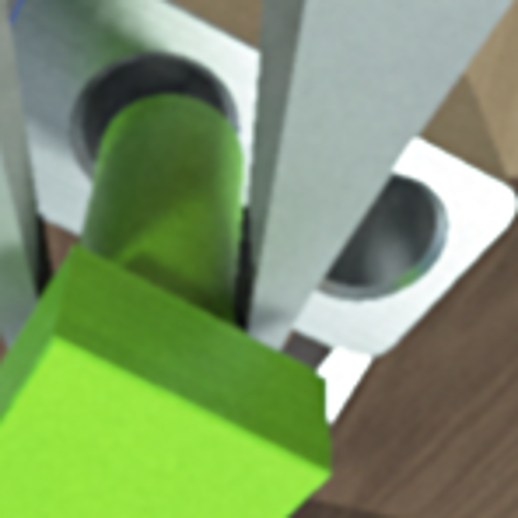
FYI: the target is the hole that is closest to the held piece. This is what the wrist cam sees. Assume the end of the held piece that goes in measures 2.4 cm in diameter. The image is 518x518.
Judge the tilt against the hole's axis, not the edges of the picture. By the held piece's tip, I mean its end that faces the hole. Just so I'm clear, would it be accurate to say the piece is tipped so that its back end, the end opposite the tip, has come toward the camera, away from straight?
Yes
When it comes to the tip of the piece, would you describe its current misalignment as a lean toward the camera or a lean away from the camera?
Away
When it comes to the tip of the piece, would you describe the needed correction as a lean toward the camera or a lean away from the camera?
Toward
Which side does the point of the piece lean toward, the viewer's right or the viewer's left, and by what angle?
The viewer's right, 7°
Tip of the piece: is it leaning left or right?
Right.
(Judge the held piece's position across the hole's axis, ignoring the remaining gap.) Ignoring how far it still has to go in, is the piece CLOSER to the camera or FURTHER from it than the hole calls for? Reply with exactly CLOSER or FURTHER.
FURTHER
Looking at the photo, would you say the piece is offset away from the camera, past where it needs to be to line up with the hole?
Yes
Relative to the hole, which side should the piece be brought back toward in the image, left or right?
Left
